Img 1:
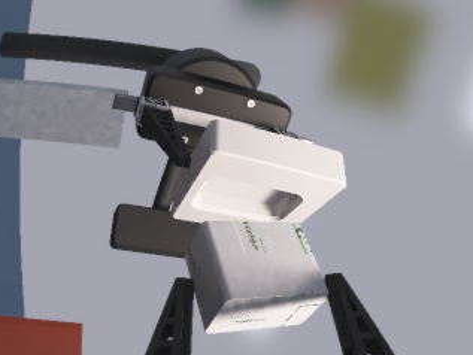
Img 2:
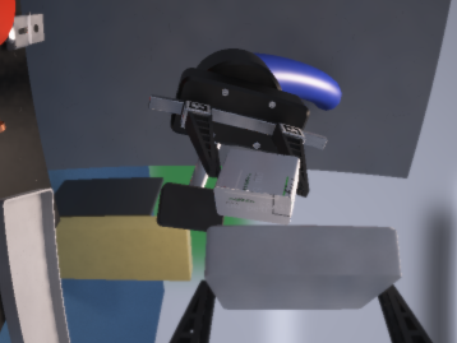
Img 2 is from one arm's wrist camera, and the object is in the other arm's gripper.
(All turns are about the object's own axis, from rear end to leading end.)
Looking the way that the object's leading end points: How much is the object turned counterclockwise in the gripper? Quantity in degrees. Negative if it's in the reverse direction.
-22
